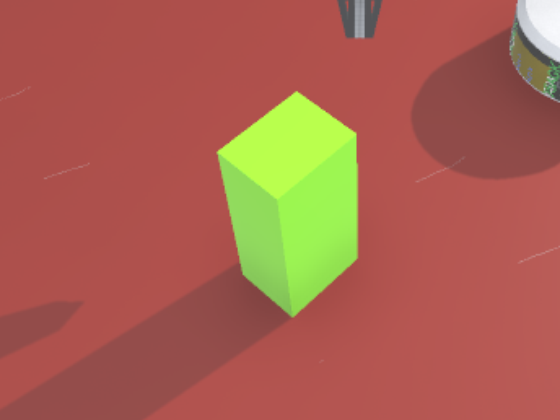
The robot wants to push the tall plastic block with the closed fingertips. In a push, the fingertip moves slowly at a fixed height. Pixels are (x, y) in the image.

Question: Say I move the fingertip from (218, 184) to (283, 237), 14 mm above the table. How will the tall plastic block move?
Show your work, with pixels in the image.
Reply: In the image, it goes mostly right.
The center of mass is at (294, 210). Projected to the push's height, it's at (298, 249).
The push's line passes through the center of mass.
Pushing right, through the center of mass, slides it with almost no turn.
Answer: It slides along with almost no turn.
